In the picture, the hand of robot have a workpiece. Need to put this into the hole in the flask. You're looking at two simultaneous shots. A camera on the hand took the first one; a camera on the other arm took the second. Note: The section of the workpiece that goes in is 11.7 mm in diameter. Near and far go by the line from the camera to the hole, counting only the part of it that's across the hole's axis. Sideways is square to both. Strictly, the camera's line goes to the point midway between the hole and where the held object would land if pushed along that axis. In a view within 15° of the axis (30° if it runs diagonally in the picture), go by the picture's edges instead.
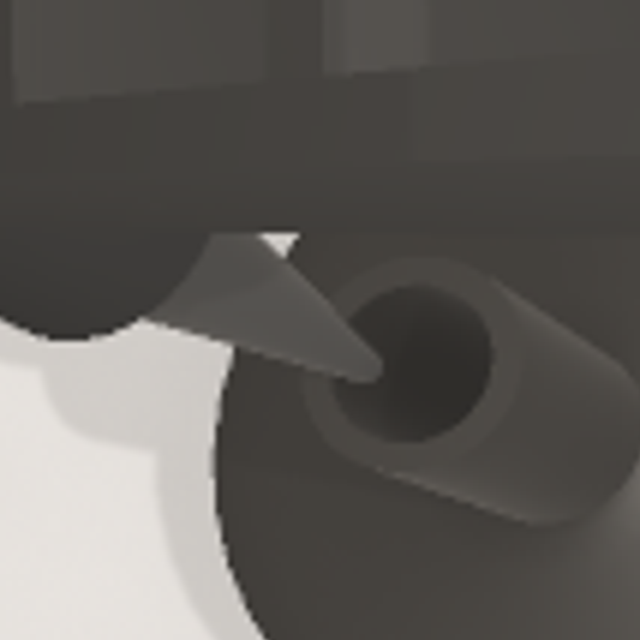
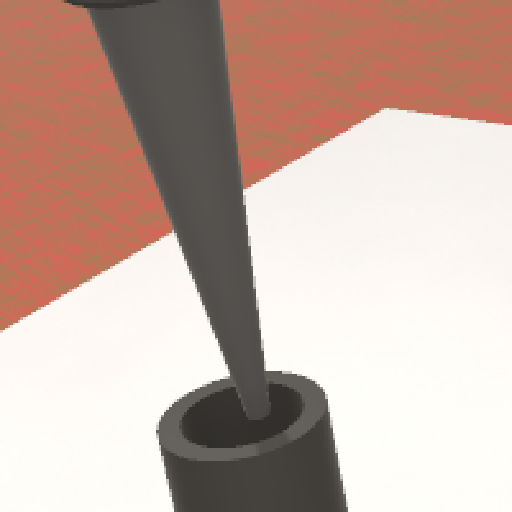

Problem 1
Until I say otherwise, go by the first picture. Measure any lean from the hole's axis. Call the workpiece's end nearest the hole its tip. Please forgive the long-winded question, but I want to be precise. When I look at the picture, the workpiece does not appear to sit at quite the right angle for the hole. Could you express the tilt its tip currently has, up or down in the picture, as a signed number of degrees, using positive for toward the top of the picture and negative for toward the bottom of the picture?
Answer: -2°
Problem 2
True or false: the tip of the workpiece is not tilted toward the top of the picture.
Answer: True
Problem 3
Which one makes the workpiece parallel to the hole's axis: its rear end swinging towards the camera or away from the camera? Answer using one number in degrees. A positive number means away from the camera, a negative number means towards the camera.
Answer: -7
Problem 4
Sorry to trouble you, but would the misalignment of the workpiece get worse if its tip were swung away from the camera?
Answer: No
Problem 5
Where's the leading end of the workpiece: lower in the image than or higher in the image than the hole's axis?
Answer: lower
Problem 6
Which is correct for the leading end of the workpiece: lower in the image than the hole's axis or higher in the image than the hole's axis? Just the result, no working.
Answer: lower
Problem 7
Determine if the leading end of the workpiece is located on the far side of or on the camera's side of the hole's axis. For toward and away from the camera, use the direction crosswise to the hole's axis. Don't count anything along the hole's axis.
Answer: far side
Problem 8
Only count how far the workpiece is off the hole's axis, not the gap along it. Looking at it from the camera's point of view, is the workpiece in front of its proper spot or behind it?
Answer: behind
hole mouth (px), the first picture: (409, 364)
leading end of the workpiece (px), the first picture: (368, 368)
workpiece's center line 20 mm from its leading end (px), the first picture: (264, 307)
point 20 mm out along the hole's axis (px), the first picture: (333, 326)
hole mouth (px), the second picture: (241, 414)
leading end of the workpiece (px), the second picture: (258, 412)
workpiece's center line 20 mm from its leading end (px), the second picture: (213, 234)
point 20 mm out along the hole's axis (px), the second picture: (203, 225)
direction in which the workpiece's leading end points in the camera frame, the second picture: [0.16, 0.88, 0.45]
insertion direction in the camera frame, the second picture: [0.15, 0.93, 0.34]
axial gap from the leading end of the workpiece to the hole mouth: 1.1 mm
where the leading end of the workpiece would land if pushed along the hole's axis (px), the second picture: (260, 422)
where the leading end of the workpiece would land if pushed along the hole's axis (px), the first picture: (372, 370)
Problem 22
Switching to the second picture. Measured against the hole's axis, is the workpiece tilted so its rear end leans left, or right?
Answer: left
